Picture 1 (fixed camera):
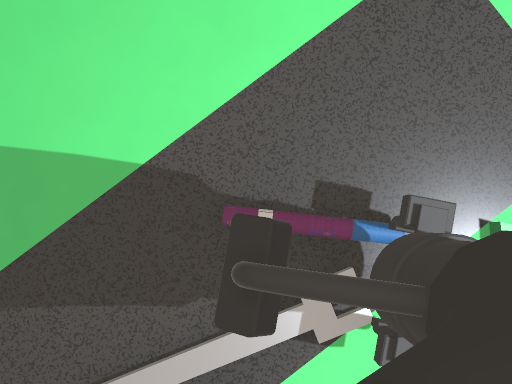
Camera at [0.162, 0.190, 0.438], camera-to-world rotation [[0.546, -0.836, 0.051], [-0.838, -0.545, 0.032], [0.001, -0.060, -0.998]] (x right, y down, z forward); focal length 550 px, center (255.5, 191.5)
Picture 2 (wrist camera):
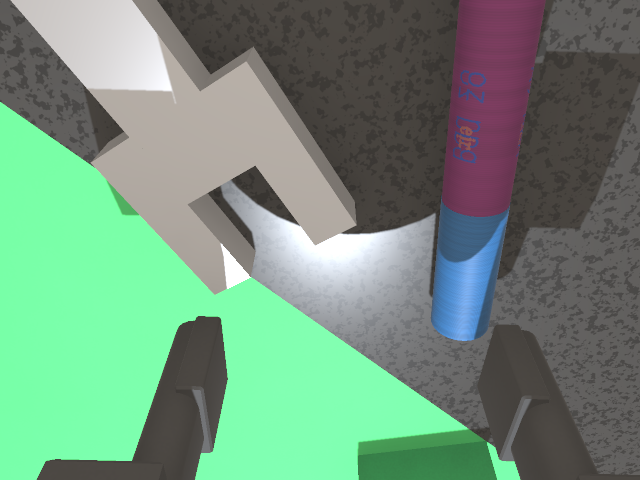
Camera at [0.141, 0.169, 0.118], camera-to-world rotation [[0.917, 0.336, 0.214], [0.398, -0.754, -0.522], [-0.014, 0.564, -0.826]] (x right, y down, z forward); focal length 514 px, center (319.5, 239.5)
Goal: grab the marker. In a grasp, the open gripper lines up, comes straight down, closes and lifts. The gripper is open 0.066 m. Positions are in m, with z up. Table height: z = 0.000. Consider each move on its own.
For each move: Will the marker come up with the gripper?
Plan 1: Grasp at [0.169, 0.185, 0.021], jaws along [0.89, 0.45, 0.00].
No.
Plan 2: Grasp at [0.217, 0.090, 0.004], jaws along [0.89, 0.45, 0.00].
Yes.
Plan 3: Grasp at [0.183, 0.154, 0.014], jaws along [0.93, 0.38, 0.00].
No.
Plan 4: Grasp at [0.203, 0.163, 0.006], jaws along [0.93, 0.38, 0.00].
Yes.
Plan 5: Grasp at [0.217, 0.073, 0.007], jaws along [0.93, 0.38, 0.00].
No.
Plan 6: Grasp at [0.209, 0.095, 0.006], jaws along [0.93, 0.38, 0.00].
Yes.
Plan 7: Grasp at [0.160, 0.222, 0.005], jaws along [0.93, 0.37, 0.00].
Yes.
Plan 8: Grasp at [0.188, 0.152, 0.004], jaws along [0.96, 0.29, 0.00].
Yes.
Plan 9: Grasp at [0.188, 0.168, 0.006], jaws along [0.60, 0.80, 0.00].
Yes.
